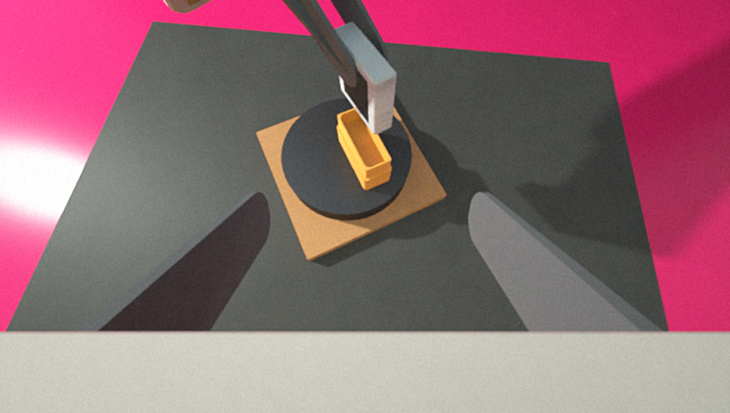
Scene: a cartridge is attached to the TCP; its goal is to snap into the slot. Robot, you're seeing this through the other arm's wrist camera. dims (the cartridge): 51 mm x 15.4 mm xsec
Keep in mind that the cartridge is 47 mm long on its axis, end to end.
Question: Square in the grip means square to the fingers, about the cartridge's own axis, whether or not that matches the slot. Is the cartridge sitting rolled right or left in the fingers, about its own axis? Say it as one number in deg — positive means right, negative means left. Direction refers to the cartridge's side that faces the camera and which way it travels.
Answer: -11
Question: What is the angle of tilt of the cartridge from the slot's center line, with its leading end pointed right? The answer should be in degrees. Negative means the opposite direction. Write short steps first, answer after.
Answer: Leading end at (365, 107)
30 mm back along its center line: (364, 74)
If it were straight, that would be at (365, 76)
The difference has a component of 1.5 px left
At about 1.56 px/mm, that's 1.5 / 1.56 = 1.0 mm
Its tail end leans asin(1.0 / 30) = 2° that way, so its leading end points right
Answer: 2
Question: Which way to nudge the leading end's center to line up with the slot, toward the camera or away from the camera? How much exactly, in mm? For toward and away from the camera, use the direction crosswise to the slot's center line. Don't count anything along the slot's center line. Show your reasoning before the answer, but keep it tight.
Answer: Leading end at (365, 107), slot at (363, 136)
Gap along the axis ≈ 28.8 mm
Pushed straight in, it lands at (365, 130)
Its miss has a component of 6.6 px away from the camera
Scale that way ≈ 1.02 px/mm
Offset = 6.6 / 1.02 = 6.5 mm
Answer: 6.5 mm toward
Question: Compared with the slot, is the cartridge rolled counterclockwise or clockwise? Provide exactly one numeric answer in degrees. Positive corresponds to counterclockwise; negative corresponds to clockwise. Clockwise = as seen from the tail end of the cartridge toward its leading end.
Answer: 5
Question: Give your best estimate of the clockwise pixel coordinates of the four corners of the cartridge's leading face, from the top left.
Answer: (342, 89), (357, 82), (390, 126), (375, 134)
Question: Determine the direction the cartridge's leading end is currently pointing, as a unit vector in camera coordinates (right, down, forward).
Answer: [0.02, 0.34, 0.94]
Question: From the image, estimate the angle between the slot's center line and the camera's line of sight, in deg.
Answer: 33
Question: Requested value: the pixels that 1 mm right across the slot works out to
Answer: 1.2
